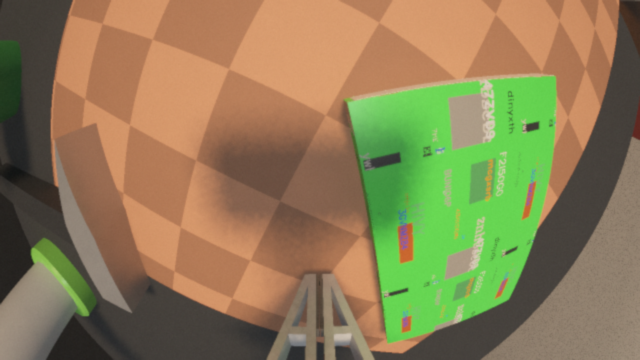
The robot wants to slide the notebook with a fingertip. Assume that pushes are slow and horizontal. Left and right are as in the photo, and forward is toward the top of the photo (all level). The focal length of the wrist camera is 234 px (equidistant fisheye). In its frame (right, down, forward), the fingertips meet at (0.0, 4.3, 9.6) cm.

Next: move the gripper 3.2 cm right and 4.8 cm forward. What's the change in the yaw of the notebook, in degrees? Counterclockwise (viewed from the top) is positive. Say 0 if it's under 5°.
-19

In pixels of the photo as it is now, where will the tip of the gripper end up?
(412, 178)
